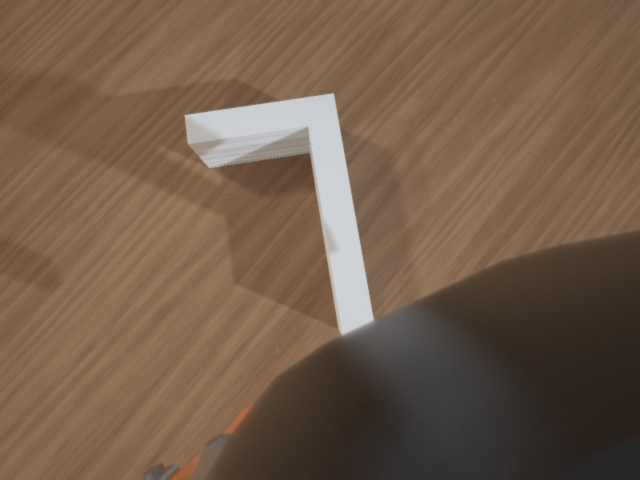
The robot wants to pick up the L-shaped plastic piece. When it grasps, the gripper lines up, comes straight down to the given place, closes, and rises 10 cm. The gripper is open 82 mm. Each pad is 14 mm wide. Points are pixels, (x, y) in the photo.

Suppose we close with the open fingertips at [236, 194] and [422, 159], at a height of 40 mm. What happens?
The fingers miss it, and close on air.
